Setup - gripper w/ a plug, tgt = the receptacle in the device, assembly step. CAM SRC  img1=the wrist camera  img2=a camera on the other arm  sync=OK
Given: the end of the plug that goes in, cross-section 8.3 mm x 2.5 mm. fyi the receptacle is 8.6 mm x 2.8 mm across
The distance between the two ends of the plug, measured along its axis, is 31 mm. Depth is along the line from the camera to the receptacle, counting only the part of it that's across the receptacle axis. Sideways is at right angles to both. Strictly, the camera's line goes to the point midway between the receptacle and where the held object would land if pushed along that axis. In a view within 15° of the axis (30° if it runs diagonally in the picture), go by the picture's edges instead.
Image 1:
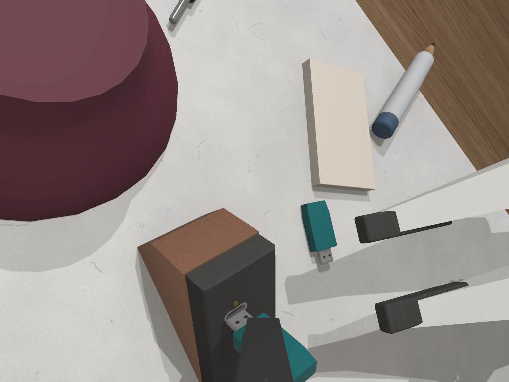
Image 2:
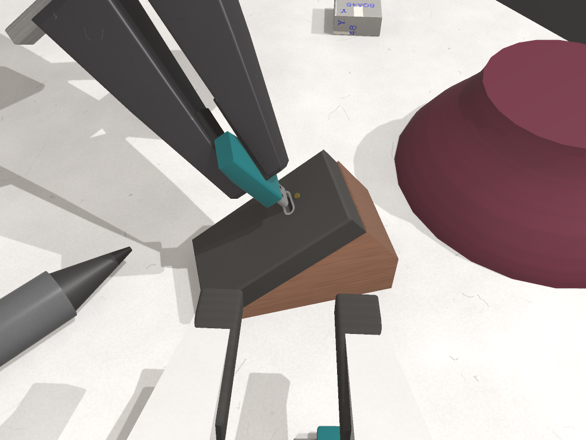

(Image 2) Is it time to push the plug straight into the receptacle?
No. Twist the plug 3 deg counterclockwise, as seen from its rear end. Move the plug 0.6 mm down in the image and 1.2 mm towards the camera. Then guide it straight in.
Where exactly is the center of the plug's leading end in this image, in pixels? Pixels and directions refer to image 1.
[235, 316]
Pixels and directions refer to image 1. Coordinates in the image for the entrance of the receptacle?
[235, 312]
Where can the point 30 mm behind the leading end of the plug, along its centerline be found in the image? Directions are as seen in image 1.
[299, 375]
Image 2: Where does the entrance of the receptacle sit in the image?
[287, 202]
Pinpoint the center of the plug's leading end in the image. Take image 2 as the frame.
[283, 197]
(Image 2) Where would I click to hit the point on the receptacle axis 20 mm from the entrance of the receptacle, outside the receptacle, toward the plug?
[250, 173]
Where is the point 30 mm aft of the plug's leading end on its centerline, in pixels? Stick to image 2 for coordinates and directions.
[226, 151]
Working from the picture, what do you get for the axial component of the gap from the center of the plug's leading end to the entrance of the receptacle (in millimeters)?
1.5 mm
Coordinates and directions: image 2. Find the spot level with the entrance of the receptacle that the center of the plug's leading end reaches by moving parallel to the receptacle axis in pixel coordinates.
[286, 199]
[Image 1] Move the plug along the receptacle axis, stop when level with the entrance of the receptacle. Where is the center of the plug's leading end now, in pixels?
[232, 314]
